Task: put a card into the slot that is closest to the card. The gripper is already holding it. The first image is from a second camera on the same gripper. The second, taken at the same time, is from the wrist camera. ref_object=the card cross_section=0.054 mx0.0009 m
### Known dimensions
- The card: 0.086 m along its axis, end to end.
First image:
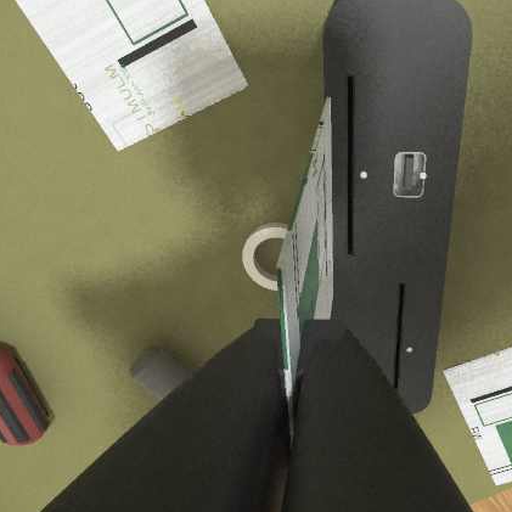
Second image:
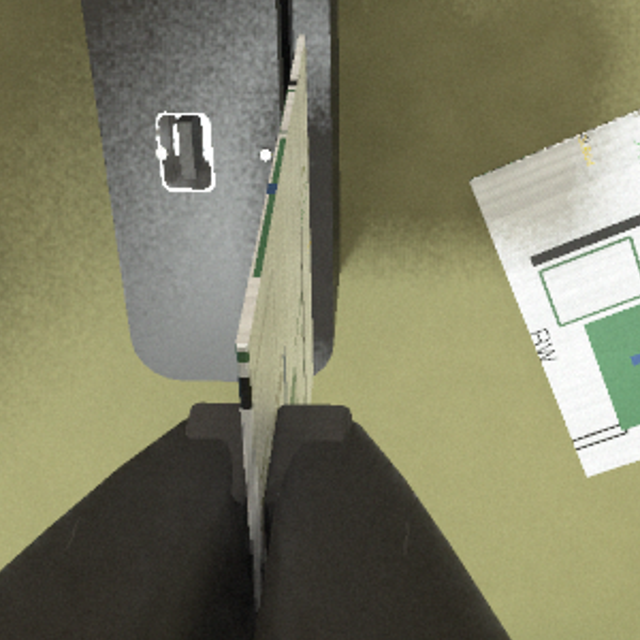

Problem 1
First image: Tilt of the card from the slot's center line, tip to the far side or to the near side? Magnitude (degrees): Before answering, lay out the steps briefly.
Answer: If it were straight, the card would be seen about 22° from end-on
It's seen about 22° from end-on
Its back end leans 22 - 22 = 0°
Answer: 0 deg
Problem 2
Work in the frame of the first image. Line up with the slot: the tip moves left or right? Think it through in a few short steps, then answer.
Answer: Tip at [330, 204], slot at [350, 174]
Gap along the axis ≈ 26.3 mm
Pushed straight in, it lands at [334, 171]
Its miss has a component of 15.5 px left
Scale that way ≈ 3.29 px/mm
Offset = 15.5 / 3.29 = 4.7 mm
Answer: Right
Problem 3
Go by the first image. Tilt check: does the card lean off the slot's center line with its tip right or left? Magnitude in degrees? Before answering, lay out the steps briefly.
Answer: Tip at [330, 204]
50 mm back along its center line: [313, 303]
If it were straight, that would be at [318, 302]
The difference has a component of 4.4 px left
At about 5.1 px/mm, that's 4.4 / 5.1 = 0.9 mm
Its back end leans asin(0.9 / 50) = 1° that way, so its tip points right
Answer: 1 deg right
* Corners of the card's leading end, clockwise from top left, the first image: [327, 102], [330, 102], [333, 288], [330, 288]
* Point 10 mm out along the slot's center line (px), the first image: [349, 186]
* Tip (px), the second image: [306, 220]
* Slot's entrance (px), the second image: [289, 154]
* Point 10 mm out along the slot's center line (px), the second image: [284, 175]
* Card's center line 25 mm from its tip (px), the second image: [298, 294]
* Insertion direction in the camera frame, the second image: [0.01, -0.59, 0.81]
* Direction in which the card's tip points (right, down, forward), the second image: [-0.01, -0.59, 0.81]
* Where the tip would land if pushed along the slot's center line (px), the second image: [316, 160]
